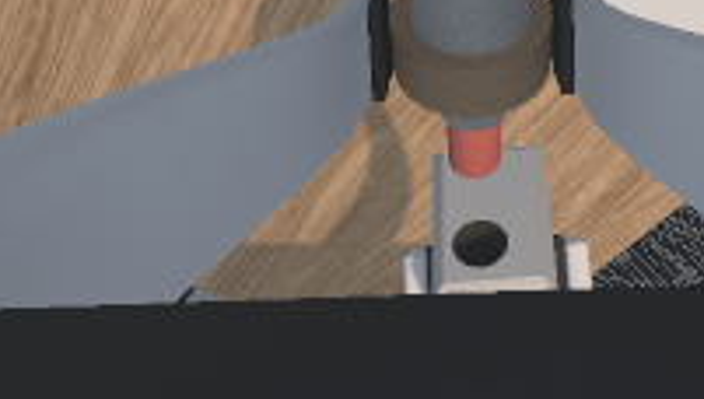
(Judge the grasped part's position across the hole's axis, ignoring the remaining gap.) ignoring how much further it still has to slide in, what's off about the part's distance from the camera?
it's too far
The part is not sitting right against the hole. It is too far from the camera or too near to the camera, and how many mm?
Too far from the camera, by 6 mm.
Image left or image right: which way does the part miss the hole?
Image right
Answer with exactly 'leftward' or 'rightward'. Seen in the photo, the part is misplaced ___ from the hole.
rightward
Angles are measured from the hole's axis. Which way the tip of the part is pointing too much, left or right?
It points too much to the left.
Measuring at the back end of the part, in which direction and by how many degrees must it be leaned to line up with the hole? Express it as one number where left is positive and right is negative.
+5°
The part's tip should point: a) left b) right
b
